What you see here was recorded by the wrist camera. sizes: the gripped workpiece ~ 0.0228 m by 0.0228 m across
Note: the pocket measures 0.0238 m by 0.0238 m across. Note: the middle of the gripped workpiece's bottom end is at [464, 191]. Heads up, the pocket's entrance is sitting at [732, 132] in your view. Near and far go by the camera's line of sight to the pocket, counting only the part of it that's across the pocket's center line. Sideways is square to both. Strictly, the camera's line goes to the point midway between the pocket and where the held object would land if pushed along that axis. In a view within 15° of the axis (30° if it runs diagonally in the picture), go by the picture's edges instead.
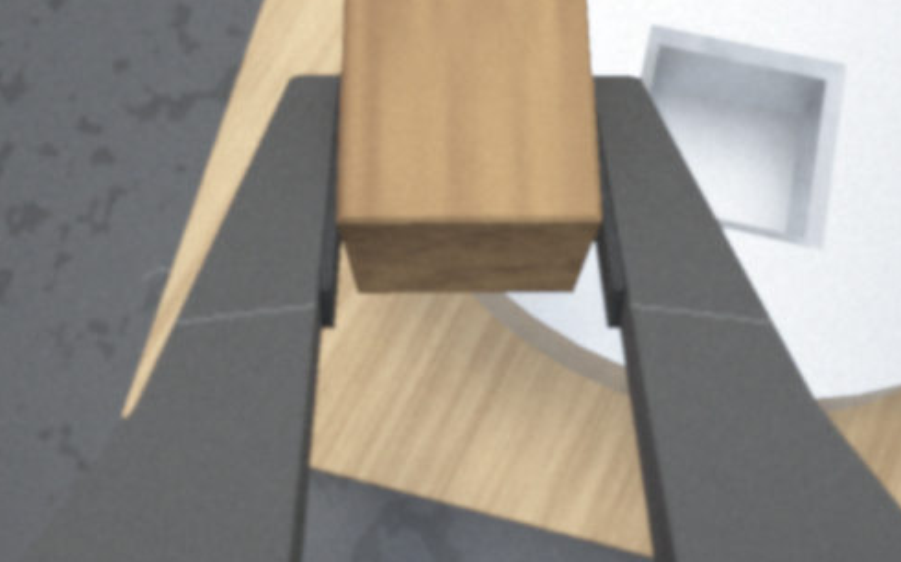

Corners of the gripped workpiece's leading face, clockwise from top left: [366, 100], [560, 99], [569, 289], [362, 290]
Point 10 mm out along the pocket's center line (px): [749, 104]
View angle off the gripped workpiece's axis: 18°
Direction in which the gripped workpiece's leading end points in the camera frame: [0.02, 0.39, 0.92]
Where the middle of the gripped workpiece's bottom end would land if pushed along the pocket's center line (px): [463, 260]

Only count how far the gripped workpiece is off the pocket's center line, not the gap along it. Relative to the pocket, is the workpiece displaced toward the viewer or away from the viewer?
Toward the viewer

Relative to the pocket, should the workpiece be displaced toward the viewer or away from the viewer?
Away from the viewer

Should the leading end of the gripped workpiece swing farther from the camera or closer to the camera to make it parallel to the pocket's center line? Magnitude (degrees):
0°

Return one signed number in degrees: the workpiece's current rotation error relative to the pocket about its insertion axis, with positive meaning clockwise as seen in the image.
-14

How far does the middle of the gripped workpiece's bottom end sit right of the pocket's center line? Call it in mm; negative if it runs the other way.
-28.3

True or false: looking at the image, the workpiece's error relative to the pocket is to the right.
False

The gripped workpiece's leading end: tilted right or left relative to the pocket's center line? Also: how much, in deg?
0°
